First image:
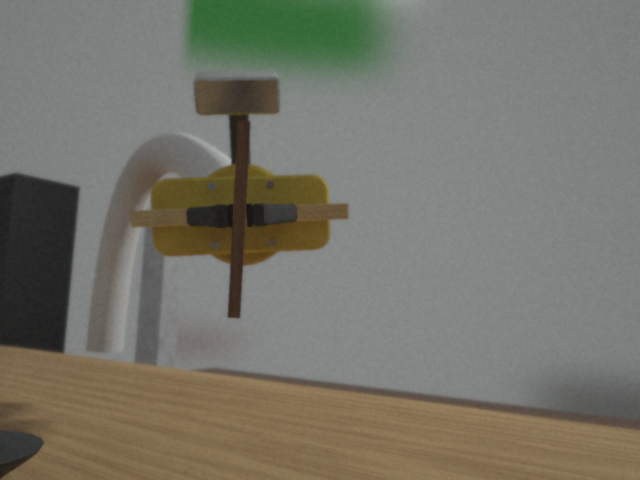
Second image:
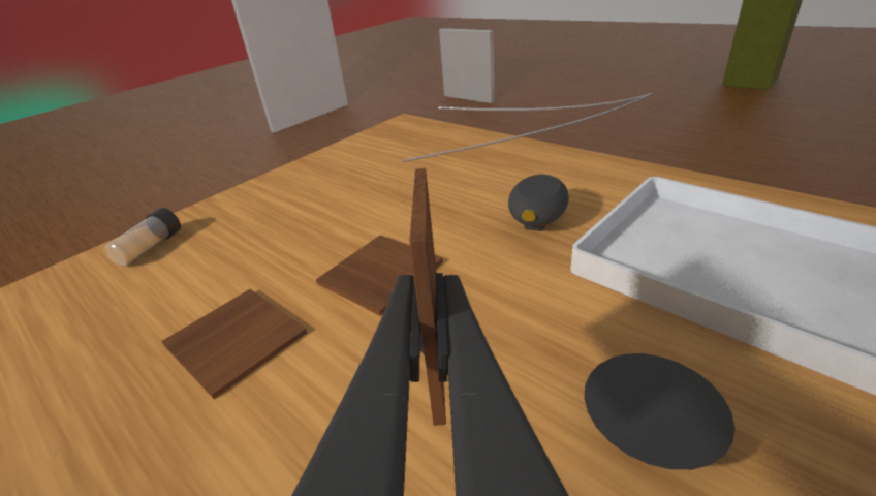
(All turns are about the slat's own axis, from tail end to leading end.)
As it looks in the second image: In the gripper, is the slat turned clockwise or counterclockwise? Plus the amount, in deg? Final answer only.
5° counterclockwise
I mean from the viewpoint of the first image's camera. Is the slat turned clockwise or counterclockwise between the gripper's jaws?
Clockwise
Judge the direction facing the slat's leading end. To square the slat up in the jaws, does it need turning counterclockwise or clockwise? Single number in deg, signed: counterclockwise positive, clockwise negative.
5
